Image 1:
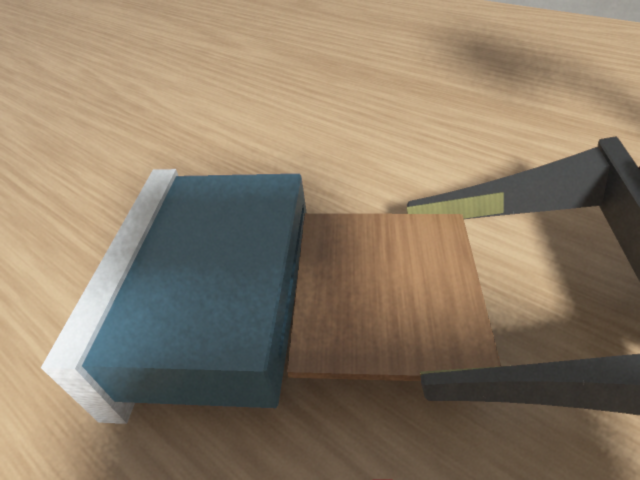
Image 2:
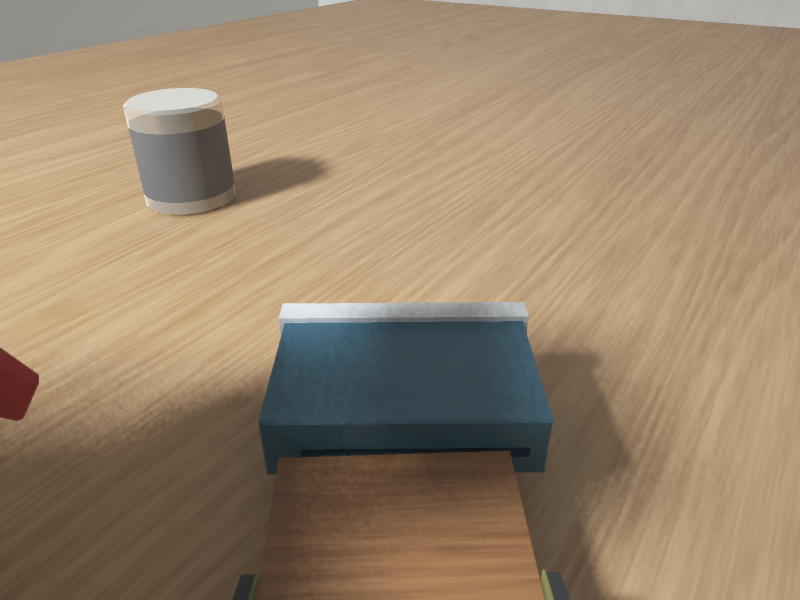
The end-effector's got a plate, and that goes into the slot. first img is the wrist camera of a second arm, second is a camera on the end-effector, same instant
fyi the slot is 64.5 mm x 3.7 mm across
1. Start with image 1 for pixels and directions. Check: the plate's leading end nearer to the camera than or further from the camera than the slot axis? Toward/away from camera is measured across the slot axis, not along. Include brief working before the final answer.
Image 1: leading end at (297, 283), slot at (293, 270)
Image 2: leading end at (394, 457), slot at (415, 453)
Let g be the gap along the axis, d the offset away from image 1's camera, and s the offset downward in image 1
s ≈ 4.1 mm
In image 1 it looks 1.3 mm out along the axis: 0.98 g + 0.18 d = 1.3
In image 2 it looks -5.8 mm across the axis (right is positive): 0.62 d - 0.79 s = -5.8
Solving: g = 2.1 mm, d = -4.1 mm
Answer: nearer

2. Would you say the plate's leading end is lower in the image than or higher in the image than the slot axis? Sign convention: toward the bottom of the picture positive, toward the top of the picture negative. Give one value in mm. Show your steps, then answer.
Leading end at (297, 283), slot at (293, 270)
Gap along the axis ≈ 2.1 mm
Pushed straight in, it lands at (290, 283)
Its miss has a component of 12.6 px toward the bottom of the picture
Scale that way ≈ 3.08 px/mm
Offset = 12.6 / 3.08 = 4.1 mm
Answer: 4.1

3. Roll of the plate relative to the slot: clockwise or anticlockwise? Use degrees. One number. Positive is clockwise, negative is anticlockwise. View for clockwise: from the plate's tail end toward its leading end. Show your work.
Across its leading end, its midline runs from (287, 374) to (304, 216)
Matched to the slot, that would run from (287, 374) to (304, 216)
So it's rolled about 0°
Answer: 0

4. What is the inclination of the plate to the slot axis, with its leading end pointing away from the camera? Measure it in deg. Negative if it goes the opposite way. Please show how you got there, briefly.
If it were straight, the plate would be seen about 80° from end-on
It's seen about 84° from end-on
Its tail end leans 84 - 80 = 4° further from the camera, so its leading end points nearer to the camera
Answer: -4

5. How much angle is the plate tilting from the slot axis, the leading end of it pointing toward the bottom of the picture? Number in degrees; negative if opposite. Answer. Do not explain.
0

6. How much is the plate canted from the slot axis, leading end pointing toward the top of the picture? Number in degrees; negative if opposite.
0
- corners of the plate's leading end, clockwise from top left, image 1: (304, 213), (305, 219), (287, 377), (286, 372)
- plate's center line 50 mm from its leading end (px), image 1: (456, 285)
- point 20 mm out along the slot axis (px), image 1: (353, 271)
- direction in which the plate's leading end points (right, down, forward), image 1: [-1.00, -0.01, 0.06]
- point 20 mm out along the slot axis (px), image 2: (417, 511)
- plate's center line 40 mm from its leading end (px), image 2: (400, 595)
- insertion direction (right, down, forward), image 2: [-0.01, -0.53, 0.85]
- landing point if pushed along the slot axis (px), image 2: (394, 451)
